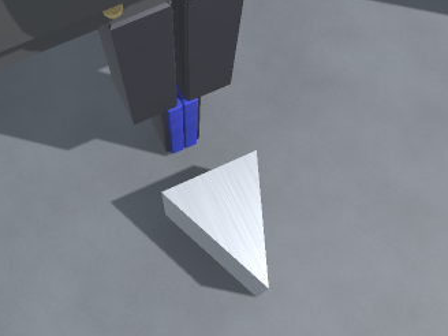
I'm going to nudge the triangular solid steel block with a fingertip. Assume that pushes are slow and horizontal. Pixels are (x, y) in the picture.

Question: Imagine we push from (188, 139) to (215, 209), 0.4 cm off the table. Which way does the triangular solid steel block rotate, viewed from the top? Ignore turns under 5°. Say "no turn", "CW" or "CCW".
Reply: no turn
